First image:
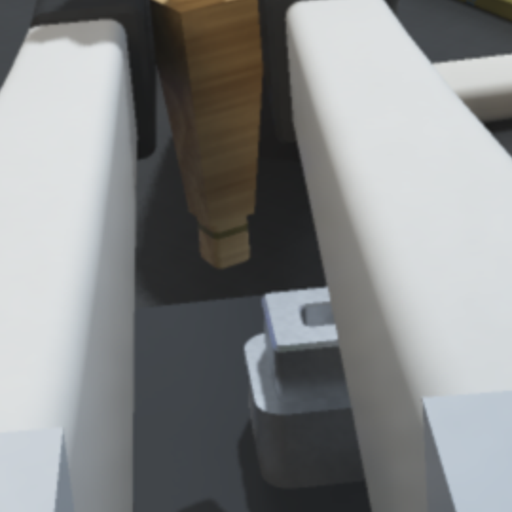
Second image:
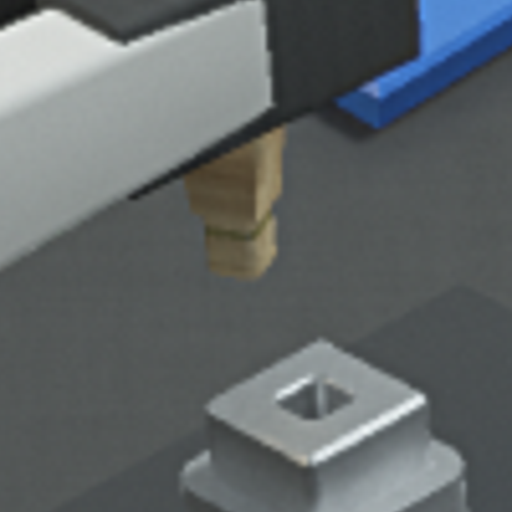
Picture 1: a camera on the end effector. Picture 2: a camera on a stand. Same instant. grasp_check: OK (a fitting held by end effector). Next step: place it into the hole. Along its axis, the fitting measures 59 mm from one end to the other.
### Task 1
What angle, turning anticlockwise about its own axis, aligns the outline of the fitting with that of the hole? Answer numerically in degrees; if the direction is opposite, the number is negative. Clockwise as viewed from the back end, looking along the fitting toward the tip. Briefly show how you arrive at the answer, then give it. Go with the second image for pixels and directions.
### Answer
Across its tip, its midline runs from x=216, y=258 to x=268, y=267
Matched to the hole, that would run from x=223, y=253 to x=261, y=273
So it's rolled about 25° anticlockwise
Answer: -25
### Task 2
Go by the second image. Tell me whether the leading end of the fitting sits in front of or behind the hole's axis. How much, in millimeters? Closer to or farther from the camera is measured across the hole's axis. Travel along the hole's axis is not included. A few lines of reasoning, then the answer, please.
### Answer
The second image: tip at x=242, y=263, hole at x=314, y=397
The first image: tip at x=225, y=257, hole at x=323, y=313
Let g be the gap along the axis, d the offset away from the second image's camera, and s the offset to the right in the second image
s ≈ -3.8 mm
In the second image it looks 9.2 mm out along the axis: 0.84 g + 0.54 d = 9.2
In the first image it looks -8.7 mm across the axis (right is positive): -0.85 d + 0.53 s = -8.7
Solving: g = 5.9 mm, d = 7.9 mm
Answer: Behind, 7.9 mm
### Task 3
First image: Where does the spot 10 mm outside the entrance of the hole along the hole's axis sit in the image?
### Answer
x=316, y=216
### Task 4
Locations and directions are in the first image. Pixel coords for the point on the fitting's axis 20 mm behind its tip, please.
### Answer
x=208, y=55
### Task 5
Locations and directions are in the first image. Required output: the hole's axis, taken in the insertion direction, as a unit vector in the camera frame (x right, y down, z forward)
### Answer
[0.10, 0.94, 0.33]
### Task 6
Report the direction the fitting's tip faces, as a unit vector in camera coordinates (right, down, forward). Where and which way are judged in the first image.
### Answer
[0.09, 0.94, 0.33]
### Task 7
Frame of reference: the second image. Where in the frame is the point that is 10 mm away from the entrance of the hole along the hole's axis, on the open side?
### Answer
x=301, y=267
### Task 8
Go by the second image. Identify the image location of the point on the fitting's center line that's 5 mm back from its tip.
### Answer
x=235, y=198
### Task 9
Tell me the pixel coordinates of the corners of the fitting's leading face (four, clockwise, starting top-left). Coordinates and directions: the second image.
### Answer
x=227, y=244, x=279, y=252, x=257, y=282, x=205, y=273
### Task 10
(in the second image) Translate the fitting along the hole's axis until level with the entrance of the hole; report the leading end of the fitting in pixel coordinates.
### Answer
x=250, y=338
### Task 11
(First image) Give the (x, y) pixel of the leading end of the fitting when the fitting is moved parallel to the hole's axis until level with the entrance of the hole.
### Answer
x=230, y=313
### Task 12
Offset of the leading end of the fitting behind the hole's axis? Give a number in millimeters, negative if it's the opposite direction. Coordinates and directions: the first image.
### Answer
1.2
